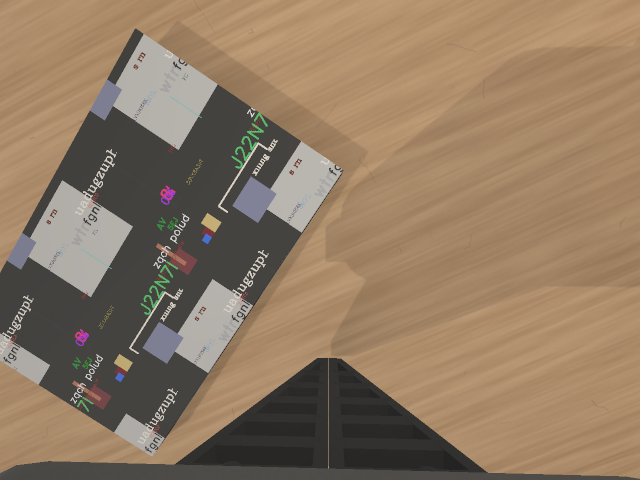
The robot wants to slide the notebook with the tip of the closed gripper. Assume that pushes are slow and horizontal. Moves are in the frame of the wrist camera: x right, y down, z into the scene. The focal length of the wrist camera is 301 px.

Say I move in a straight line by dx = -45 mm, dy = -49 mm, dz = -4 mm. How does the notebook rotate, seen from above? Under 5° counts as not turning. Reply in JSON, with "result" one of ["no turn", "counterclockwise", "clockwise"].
{"result": "counterclockwise"}

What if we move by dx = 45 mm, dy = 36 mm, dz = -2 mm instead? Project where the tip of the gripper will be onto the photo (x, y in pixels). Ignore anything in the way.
[442, 457]

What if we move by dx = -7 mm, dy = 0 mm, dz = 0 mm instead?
[311, 365]

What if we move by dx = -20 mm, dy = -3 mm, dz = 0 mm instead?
[280, 358]

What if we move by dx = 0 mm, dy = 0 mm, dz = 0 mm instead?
[328, 365]
